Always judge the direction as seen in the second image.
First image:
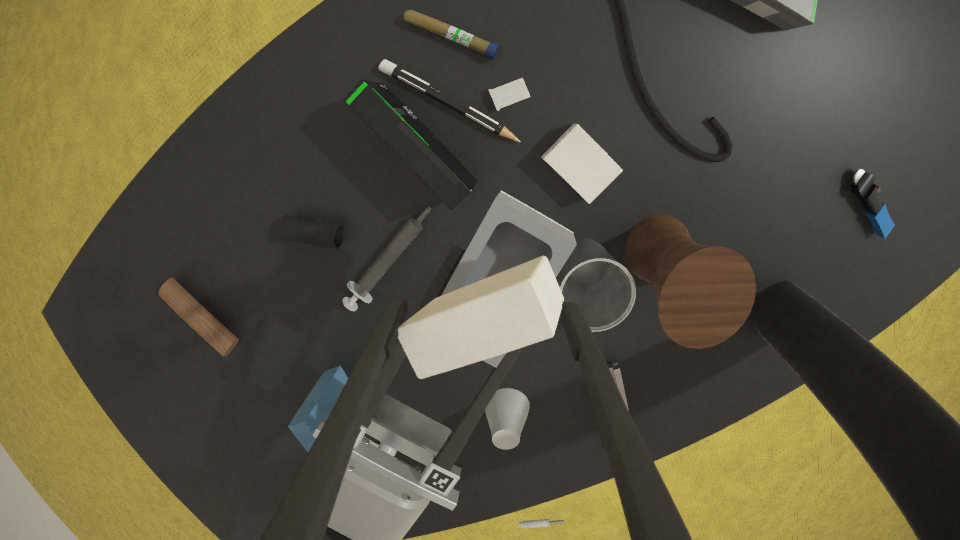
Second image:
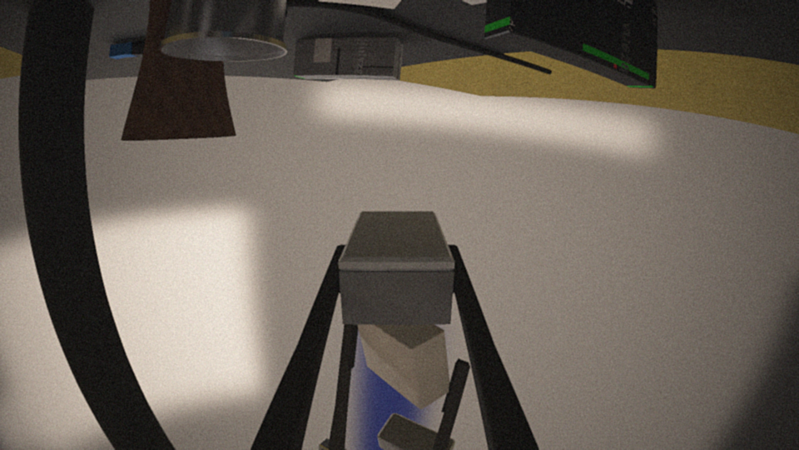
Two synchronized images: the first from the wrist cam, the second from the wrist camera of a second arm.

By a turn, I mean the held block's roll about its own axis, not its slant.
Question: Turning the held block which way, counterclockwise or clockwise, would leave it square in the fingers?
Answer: Counterclockwise
